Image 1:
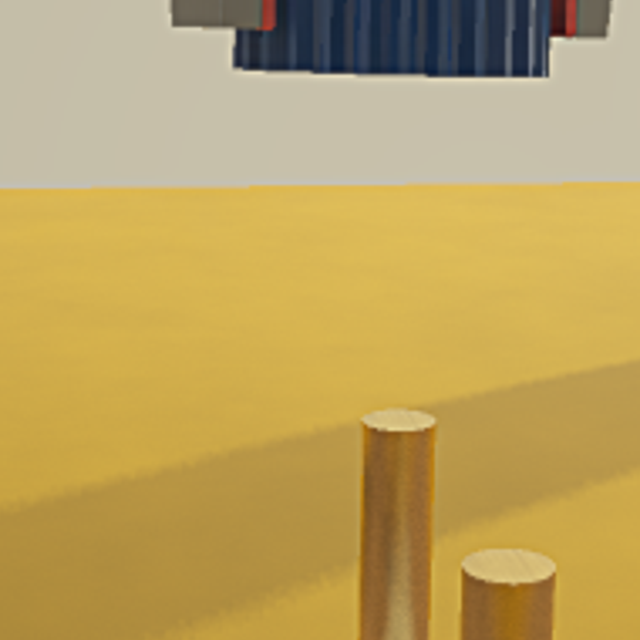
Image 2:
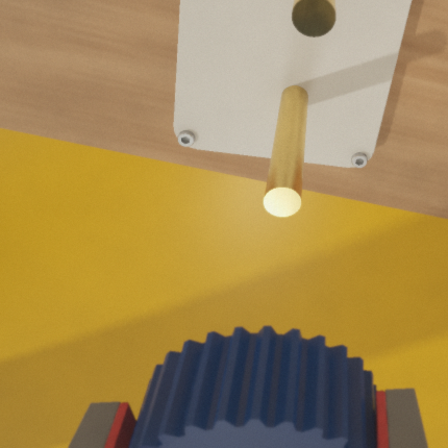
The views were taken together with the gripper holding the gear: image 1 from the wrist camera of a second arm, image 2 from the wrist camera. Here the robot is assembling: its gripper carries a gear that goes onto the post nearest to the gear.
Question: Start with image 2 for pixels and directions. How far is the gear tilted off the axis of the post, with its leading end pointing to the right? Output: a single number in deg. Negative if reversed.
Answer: 1
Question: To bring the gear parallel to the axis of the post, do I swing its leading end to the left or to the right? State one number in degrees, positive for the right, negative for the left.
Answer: -1
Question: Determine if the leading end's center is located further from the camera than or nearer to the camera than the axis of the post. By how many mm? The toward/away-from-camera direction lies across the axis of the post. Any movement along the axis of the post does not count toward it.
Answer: Further, 5 mm
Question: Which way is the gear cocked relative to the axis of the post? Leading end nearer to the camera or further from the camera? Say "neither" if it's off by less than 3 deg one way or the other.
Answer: Nearer
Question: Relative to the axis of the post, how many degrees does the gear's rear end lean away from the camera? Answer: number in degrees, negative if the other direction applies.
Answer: 4
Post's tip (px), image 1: (399, 420)
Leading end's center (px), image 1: (391, 72)
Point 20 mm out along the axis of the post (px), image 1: (402, 284)
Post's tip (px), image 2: (282, 202)
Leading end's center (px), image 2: (264, 394)
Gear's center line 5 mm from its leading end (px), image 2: (261, 423)
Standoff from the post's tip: 50 mm
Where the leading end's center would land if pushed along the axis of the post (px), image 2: (284, 216)
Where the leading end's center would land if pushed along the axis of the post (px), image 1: (383, 410)
